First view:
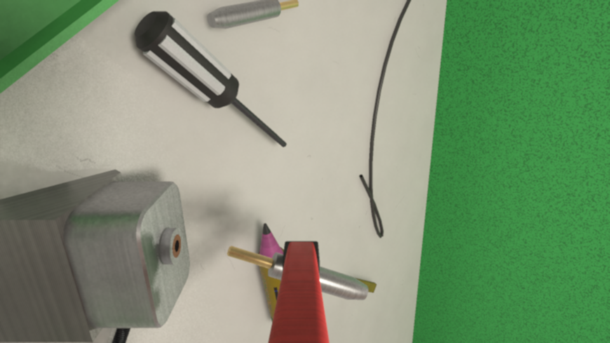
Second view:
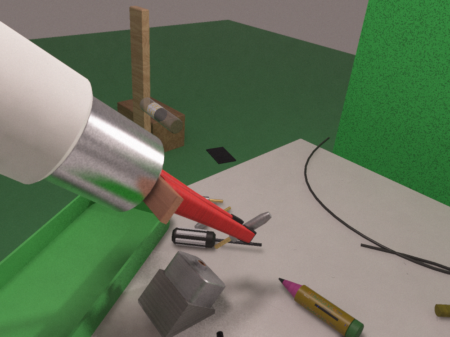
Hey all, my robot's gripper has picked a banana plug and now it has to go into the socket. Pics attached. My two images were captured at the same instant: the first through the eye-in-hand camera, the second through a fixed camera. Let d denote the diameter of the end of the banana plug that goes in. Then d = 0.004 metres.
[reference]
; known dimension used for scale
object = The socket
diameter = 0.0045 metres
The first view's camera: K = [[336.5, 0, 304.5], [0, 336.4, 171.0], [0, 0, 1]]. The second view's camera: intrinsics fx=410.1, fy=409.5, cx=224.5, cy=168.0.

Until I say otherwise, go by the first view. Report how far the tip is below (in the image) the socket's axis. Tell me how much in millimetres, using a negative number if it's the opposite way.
1.6
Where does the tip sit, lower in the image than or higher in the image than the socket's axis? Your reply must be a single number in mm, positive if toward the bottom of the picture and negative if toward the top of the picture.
1.6
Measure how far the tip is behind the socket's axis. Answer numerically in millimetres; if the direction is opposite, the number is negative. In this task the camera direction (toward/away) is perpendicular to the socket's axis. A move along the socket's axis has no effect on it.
1.3
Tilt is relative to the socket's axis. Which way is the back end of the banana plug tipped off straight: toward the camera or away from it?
The back end is tipped away from the camera.
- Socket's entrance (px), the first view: (176, 246)
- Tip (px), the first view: (228, 250)
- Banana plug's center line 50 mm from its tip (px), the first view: (344, 286)
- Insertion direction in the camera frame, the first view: [-1.00, 0.00, 0.00]
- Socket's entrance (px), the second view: (201, 263)
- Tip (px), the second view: (215, 247)
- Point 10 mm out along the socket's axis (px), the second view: (208, 254)
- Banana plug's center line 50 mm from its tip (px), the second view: (261, 219)
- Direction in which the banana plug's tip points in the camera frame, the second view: [-0.81, 0.53, 0.23]
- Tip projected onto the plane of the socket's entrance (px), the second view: (203, 264)
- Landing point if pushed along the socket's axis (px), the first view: (177, 250)
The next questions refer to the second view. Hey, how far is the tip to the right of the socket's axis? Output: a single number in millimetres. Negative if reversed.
1.7
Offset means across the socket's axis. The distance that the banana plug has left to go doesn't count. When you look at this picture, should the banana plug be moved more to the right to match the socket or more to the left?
left
